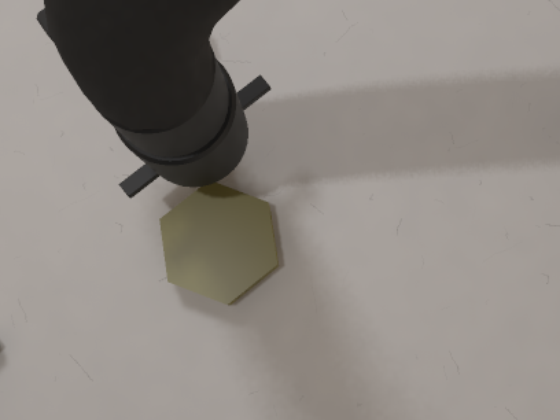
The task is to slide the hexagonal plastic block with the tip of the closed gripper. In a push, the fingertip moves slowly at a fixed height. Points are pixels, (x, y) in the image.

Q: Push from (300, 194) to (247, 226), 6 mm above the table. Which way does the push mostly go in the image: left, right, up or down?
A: left

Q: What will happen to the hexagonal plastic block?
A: It slides along with almost no turn.
